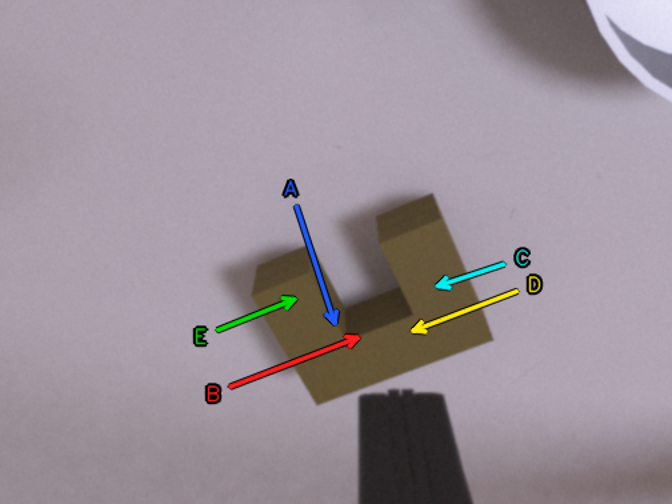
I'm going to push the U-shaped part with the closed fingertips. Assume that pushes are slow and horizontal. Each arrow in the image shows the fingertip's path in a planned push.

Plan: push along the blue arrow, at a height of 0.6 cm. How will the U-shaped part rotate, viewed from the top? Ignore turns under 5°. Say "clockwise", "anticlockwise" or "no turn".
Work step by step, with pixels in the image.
The push goes from (296, 206) to (334, 322).
In the image, it goes mostly down.
The center of mass is at (376, 308). Projected to the push's height, it's at (375, 299).
The push's line passes left of the center of mass.
Pushing down, left of the center of mass, turns it counterclockwise.
Answer: anticlockwise
